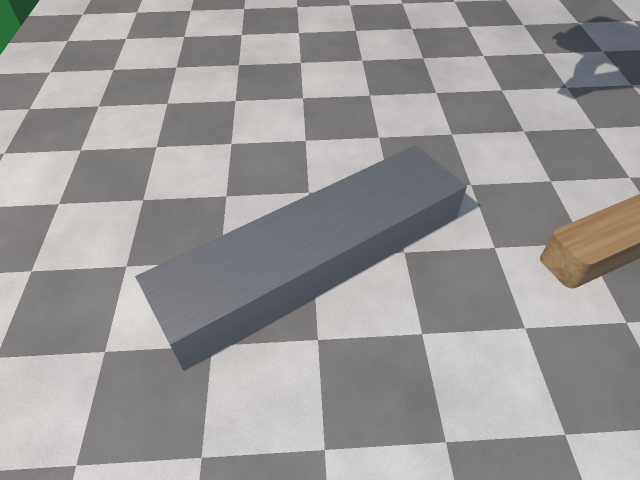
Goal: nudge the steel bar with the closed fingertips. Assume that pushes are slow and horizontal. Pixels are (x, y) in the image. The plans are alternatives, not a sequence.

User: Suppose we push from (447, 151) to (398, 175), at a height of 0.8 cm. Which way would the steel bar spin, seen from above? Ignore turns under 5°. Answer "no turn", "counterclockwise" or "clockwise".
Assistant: no turn

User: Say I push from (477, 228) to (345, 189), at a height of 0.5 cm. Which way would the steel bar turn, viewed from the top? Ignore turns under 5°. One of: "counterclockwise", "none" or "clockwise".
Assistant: counterclockwise

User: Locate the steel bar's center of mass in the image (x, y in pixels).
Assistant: (314, 243)

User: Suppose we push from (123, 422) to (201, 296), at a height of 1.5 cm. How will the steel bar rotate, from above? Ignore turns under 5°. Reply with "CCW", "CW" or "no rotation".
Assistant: CW

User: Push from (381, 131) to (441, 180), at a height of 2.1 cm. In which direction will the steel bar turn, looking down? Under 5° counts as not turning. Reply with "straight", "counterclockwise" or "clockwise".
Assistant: clockwise

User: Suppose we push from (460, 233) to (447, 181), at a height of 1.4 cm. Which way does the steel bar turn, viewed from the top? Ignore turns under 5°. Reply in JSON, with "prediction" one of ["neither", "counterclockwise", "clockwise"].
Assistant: {"prediction": "counterclockwise"}
